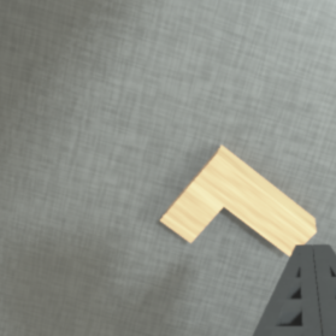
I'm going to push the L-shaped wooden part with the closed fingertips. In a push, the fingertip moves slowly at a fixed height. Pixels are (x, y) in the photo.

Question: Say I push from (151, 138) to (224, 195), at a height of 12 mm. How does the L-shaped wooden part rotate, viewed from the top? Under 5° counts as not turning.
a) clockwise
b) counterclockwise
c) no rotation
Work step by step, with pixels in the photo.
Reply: In the photo, it goes mostly right.
The center of mass is at (237, 202).
The push's line passes through the center of mass.
Pushing right, through the center of mass, slides it with almost no turn.
Answer: c
